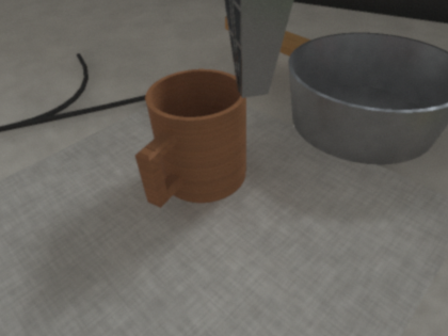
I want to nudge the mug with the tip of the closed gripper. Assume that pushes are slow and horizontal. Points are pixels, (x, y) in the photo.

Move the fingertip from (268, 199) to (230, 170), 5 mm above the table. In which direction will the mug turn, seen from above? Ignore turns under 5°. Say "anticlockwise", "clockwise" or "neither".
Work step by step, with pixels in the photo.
In the photo, it goes mostly left.
The center of mass is at (197, 146). Projected to the push's height, it's at (200, 172).
The push's line passes above the center of mass.
Pushing left, above the center of mass, turns it counterclockwise.
Answer: anticlockwise
